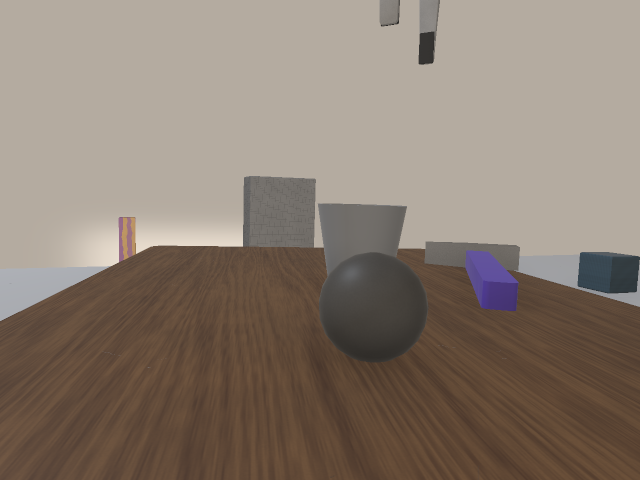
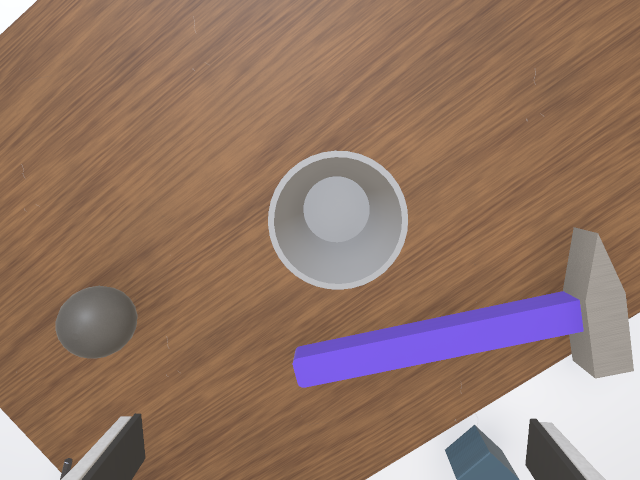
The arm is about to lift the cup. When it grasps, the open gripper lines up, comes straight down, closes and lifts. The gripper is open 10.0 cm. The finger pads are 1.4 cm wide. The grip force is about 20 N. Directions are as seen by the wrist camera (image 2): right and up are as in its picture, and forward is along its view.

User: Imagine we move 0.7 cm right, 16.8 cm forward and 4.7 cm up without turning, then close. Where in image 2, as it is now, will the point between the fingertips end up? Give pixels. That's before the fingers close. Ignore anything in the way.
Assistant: [335, 247]

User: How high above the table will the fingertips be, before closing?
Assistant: 3.2 cm

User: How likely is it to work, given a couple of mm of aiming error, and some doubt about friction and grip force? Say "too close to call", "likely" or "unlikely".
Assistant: likely

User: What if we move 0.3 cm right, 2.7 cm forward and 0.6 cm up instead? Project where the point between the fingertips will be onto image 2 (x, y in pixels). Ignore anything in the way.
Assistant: [339, 379]

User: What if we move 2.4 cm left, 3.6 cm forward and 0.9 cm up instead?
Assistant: [260, 363]

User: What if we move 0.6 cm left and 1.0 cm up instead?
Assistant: [308, 400]

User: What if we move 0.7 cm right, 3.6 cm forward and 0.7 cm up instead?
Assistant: [348, 367]

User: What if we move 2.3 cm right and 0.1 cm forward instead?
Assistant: [421, 437]

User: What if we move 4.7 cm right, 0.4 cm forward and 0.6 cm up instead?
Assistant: [503, 408]

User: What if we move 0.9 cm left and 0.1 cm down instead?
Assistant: [299, 442]
